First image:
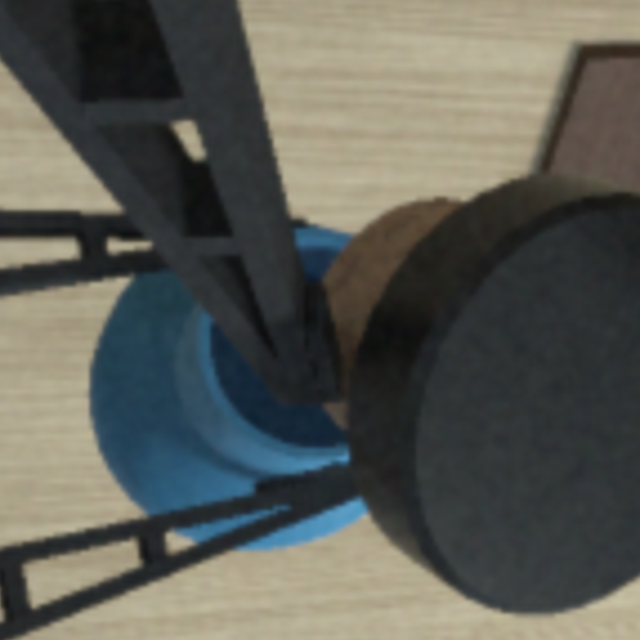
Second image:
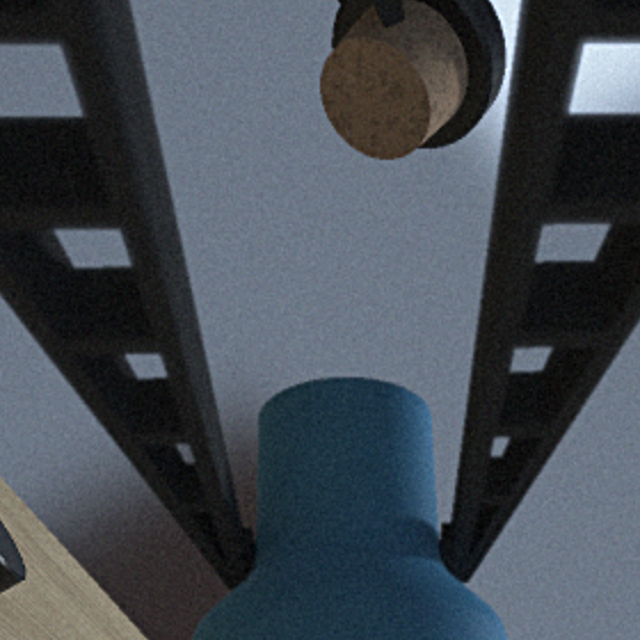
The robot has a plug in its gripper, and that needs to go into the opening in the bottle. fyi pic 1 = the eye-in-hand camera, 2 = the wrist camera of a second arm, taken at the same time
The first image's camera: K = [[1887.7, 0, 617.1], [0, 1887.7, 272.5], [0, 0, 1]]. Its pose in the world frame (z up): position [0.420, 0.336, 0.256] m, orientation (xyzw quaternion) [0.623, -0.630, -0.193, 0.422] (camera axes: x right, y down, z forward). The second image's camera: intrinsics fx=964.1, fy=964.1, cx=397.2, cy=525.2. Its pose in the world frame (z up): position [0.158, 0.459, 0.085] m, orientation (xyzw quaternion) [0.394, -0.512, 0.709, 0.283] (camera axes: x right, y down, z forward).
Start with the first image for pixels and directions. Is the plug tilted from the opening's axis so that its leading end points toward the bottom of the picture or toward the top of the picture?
up
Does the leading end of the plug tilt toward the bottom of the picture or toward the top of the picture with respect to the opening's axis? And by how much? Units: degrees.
up, 23°
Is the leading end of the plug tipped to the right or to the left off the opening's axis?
left
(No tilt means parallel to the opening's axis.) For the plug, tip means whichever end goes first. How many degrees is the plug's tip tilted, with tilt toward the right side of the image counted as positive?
-21°
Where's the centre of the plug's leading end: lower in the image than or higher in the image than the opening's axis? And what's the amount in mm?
lower, 7.9 mm
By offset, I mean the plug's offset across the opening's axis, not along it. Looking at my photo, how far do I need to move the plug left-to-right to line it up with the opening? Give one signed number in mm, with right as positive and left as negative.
+2.4 mm
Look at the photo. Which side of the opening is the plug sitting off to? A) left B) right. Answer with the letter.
A
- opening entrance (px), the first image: [317, 342]
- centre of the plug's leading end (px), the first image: [423, 324]
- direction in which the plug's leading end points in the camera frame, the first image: [-0.61, -0.25, 0.75]
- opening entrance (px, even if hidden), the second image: [345, 422]
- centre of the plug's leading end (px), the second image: [374, 101]
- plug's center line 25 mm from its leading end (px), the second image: [424, 49]
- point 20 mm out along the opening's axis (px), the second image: [343, 325]
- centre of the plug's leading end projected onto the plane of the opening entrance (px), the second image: [386, 409]
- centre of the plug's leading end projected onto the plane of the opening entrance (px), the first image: [296, 402]
